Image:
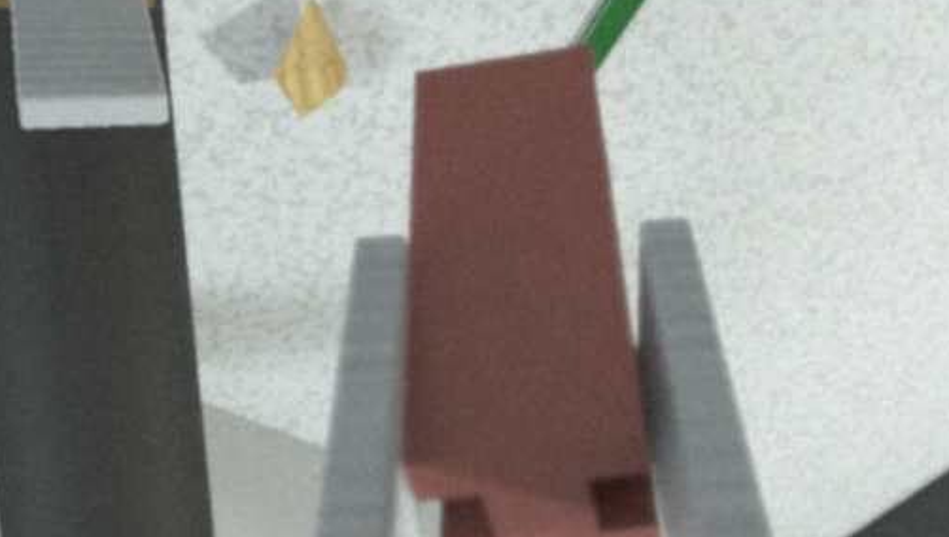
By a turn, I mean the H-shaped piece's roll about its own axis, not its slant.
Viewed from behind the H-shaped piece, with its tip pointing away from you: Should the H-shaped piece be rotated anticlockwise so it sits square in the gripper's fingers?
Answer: No
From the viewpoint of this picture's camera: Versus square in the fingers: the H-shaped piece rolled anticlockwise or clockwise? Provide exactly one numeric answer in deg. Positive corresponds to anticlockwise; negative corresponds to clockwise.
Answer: 7
